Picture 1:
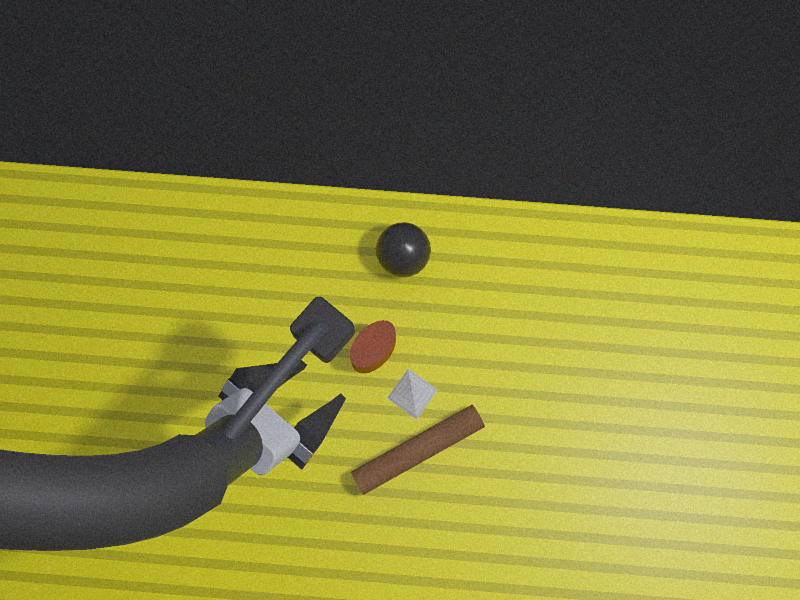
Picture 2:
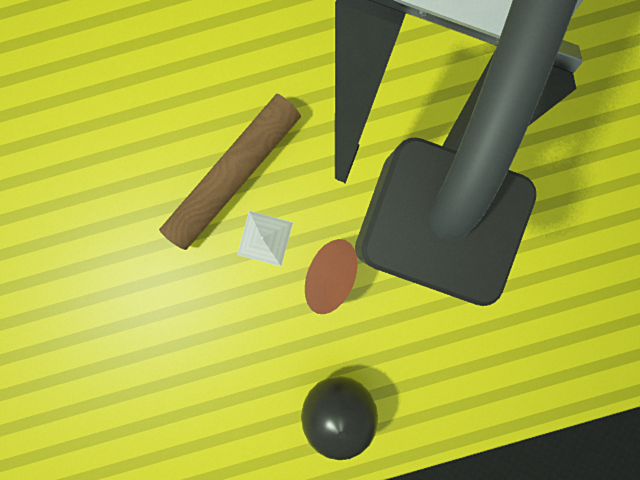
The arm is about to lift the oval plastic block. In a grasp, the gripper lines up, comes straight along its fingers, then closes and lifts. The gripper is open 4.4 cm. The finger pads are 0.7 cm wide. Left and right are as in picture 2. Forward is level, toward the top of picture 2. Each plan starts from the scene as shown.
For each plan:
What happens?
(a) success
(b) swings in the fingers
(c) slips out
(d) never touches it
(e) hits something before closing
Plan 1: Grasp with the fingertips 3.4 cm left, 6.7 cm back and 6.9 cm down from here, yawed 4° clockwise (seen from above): a
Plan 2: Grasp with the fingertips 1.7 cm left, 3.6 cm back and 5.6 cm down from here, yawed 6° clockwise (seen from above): c
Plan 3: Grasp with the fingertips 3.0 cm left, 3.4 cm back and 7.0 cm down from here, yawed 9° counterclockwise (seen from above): c
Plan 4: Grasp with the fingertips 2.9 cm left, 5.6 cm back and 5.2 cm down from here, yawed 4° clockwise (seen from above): a
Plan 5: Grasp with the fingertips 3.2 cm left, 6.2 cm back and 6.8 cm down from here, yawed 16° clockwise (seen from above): a
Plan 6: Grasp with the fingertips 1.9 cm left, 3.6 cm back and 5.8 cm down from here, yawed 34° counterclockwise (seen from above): e
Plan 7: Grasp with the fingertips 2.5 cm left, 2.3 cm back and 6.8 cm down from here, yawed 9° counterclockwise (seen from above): d
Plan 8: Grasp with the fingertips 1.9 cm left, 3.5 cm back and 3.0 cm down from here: d
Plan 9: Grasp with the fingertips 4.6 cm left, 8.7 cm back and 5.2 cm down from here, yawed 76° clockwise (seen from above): e
